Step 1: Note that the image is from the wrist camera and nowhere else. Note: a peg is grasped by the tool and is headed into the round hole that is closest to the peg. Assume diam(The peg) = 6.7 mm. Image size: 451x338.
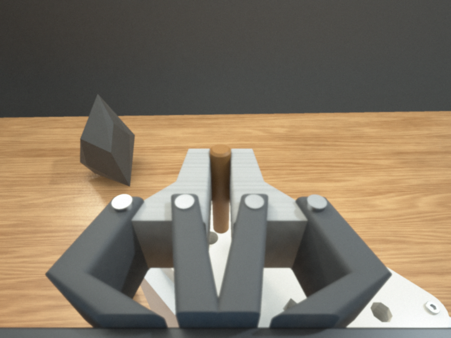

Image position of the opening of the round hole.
[210, 237]

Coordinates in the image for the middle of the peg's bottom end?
[221, 228]

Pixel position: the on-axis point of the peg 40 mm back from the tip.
[220, 150]

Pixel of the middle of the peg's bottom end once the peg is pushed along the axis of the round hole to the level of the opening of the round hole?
[221, 239]

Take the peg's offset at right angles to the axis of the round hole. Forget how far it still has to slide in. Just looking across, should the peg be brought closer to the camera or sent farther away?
farther away

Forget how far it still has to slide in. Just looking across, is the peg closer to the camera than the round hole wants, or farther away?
closer

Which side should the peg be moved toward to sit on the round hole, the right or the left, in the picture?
left

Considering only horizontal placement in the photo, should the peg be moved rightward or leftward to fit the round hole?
It should be moved leftward.
